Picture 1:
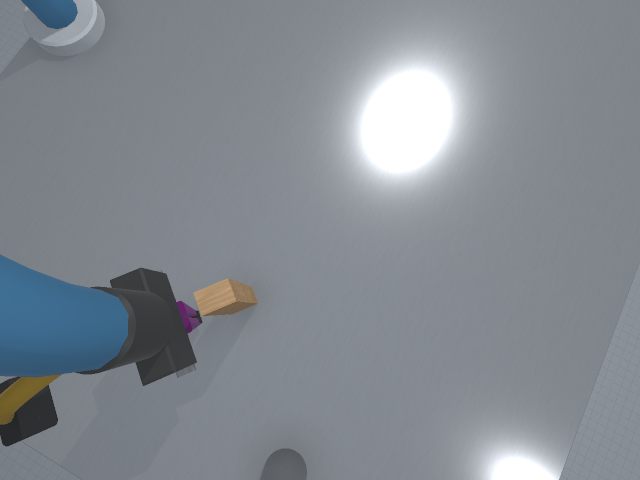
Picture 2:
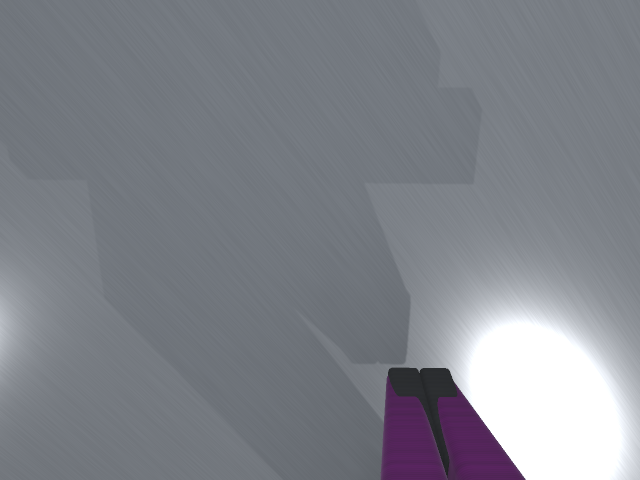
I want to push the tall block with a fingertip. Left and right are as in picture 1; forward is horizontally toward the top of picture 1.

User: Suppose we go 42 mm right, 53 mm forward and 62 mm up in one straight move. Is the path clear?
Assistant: No
